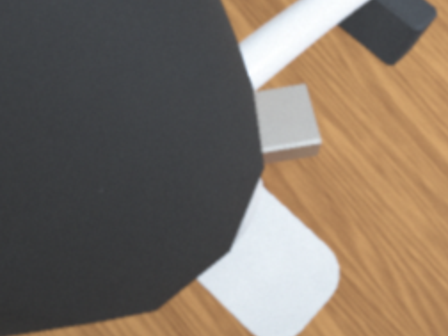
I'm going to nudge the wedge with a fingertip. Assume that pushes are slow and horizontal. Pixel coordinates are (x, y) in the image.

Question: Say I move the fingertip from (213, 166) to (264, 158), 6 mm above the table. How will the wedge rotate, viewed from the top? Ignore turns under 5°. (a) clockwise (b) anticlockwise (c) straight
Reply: b

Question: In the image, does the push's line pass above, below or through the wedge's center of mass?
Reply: Below it

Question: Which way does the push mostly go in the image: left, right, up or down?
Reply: right
